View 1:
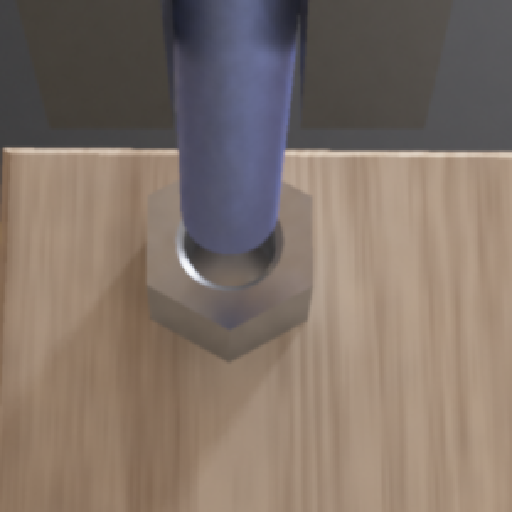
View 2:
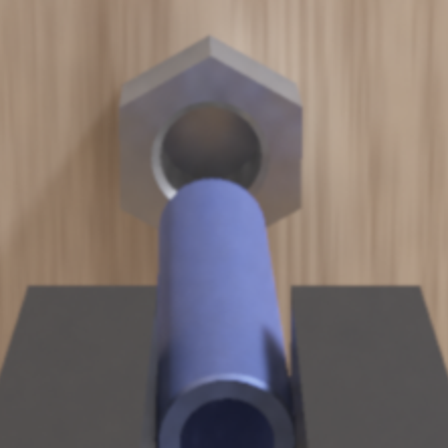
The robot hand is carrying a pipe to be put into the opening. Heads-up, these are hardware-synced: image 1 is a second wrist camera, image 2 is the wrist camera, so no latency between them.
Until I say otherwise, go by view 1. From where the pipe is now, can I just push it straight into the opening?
Not yet. Shift the pipe 3.6 mm away from the camera. Then push it straight in.
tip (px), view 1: (229, 208)
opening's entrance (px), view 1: (229, 240)
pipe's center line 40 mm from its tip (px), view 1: (234, 43)
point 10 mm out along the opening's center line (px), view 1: (230, 209)
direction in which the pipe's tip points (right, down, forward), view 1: [-0.03, 0.23, 0.97]
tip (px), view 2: (211, 229)
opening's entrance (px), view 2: (211, 158)
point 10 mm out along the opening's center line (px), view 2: (212, 179)
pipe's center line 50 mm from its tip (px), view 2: (224, 402)
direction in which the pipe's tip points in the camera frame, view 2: [-0.03, -0.25, 0.97]
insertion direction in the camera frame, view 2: [-0.02, -0.24, 0.97]
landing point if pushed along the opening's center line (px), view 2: (209, 187)
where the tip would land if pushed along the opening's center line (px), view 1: (228, 265)
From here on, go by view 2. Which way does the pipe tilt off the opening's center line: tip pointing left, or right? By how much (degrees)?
0°
